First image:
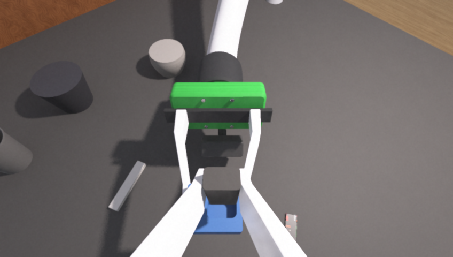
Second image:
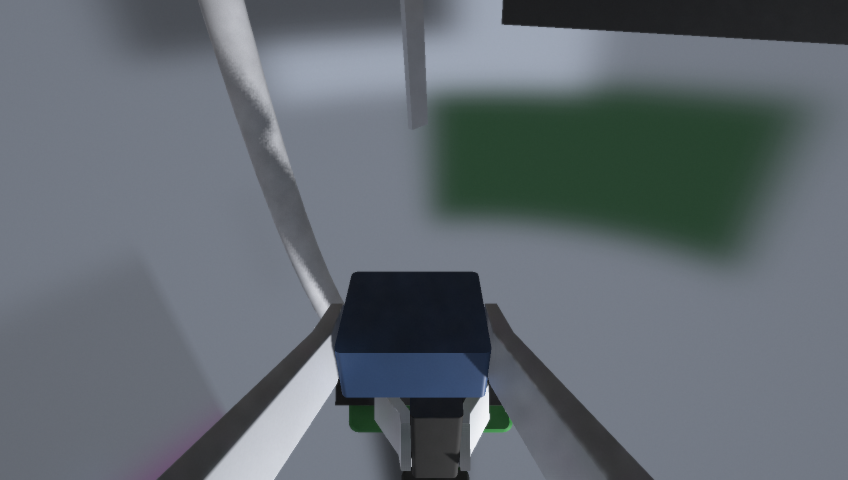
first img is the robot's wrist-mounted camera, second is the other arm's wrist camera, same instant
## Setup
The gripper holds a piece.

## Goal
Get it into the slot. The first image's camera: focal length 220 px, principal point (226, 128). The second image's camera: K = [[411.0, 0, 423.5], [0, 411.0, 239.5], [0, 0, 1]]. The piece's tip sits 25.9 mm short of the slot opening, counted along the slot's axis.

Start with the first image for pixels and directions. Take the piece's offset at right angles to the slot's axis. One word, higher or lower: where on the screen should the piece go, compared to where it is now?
lower

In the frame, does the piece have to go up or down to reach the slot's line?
It has to go down in the frame.

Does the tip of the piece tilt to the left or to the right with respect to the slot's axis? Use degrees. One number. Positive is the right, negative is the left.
-0.1
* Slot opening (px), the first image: (221, 207)
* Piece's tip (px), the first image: (223, 195)
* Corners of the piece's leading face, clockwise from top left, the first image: (209, 186), (237, 186), (237, 204), (208, 204)
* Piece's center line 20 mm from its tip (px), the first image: (222, 189)
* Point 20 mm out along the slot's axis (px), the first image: (221, 202)
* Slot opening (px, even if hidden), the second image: (433, 349)
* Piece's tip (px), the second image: (436, 402)
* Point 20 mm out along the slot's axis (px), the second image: (432, 385)
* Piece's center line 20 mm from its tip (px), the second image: (435, 431)
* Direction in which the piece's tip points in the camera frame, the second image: [0.00, -0.81, -0.58]
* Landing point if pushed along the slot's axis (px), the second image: (437, 357)
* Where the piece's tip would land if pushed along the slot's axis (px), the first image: (223, 203)
